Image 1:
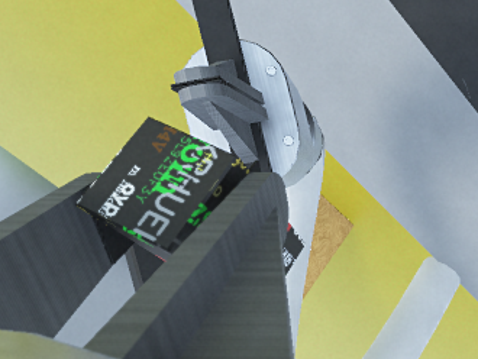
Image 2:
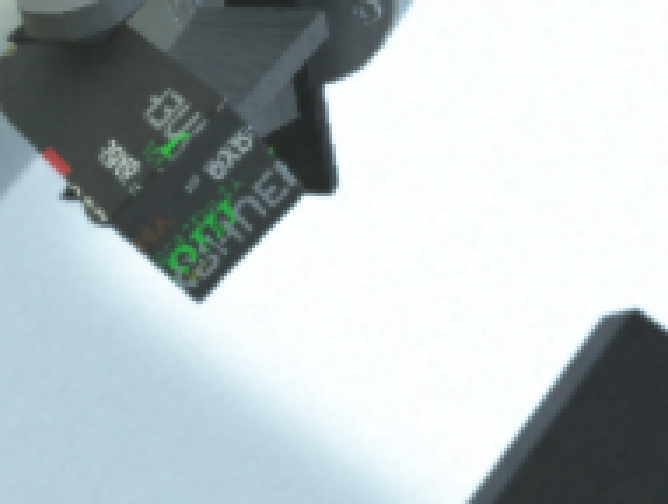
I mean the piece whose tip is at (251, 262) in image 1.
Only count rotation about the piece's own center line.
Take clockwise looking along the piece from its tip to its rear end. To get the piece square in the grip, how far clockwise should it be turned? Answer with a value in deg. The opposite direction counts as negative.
25.4
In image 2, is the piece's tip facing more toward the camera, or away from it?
toward
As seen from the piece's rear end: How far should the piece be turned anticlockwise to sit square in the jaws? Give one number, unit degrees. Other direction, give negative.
25.4
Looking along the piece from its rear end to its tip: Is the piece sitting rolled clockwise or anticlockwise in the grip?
clockwise
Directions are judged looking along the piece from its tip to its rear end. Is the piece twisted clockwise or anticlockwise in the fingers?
anticlockwise
